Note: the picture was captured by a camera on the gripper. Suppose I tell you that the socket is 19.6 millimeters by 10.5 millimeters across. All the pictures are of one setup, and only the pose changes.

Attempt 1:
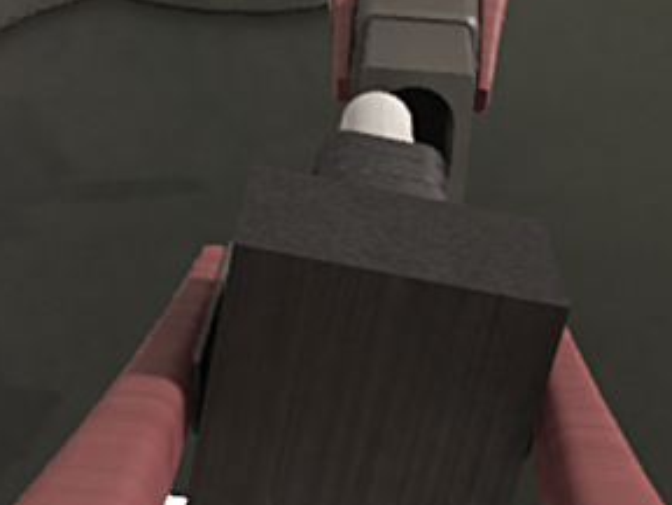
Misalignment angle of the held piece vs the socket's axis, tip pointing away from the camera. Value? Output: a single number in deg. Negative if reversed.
1
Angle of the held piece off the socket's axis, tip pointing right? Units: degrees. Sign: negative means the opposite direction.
-2
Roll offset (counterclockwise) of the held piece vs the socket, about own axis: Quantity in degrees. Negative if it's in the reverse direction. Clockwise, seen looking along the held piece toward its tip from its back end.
-8
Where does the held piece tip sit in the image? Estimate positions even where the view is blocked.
(368, 156)

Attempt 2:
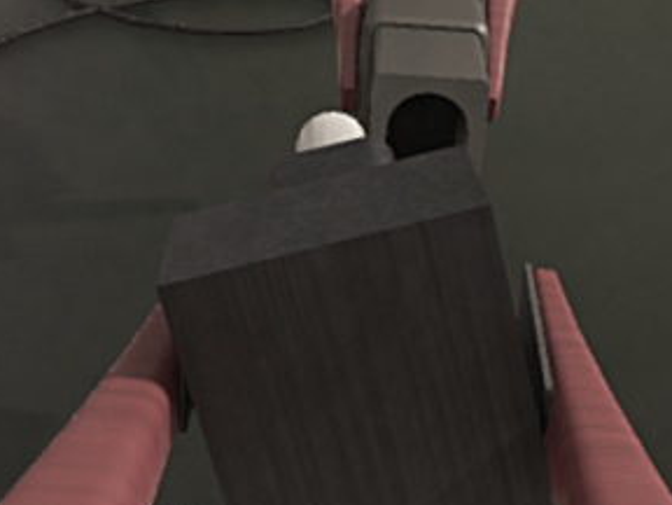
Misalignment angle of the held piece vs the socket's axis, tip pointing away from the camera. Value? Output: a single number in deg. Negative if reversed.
4
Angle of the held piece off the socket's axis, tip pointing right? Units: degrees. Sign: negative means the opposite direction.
-4
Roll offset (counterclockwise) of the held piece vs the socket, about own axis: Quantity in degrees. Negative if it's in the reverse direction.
17
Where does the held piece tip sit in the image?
(340, 177)

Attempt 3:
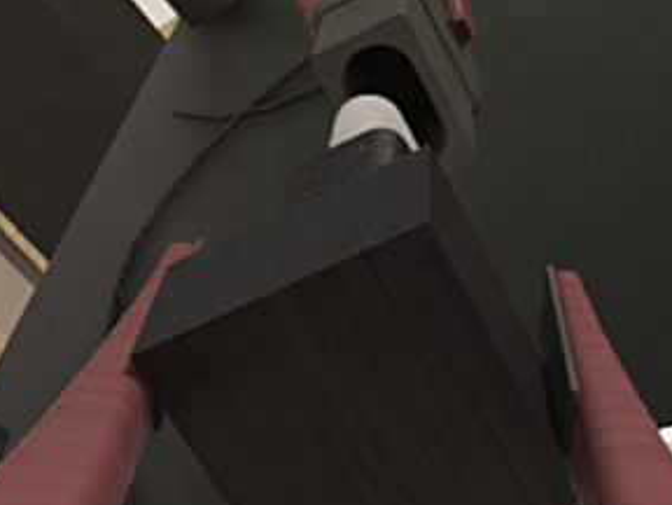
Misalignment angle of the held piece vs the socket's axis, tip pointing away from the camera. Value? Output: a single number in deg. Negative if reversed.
0
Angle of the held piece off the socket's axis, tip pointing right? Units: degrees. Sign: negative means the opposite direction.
0
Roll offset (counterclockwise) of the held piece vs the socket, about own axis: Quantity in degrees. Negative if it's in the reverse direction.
0
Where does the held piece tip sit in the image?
(385, 156)

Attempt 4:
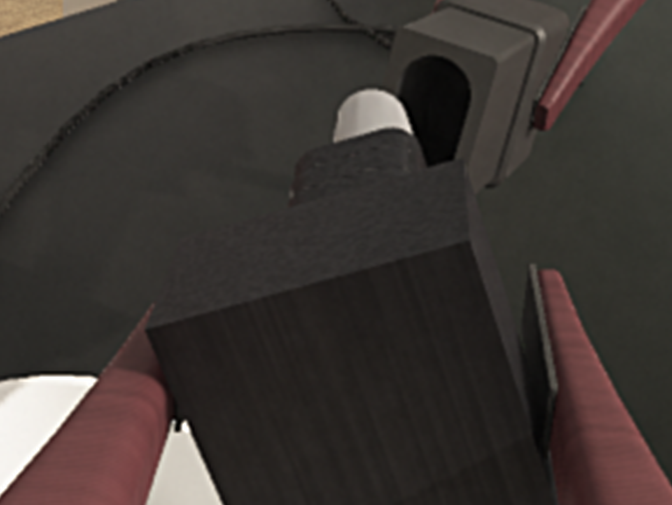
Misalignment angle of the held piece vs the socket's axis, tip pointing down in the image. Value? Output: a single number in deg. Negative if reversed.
-8
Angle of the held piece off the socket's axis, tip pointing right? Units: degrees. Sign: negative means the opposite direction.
-17
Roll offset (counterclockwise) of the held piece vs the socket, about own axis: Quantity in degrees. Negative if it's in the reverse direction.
31
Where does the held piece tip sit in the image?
(383, 153)

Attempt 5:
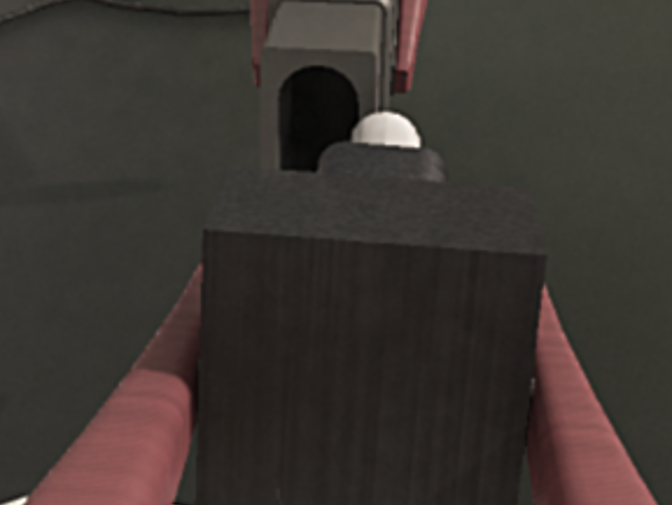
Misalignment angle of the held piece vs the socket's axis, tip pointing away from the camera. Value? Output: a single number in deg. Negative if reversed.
5
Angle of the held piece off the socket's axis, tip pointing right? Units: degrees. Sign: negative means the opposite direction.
1
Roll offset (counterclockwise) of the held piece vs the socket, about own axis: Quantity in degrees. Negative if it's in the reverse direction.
-2
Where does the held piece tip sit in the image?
(382, 178)
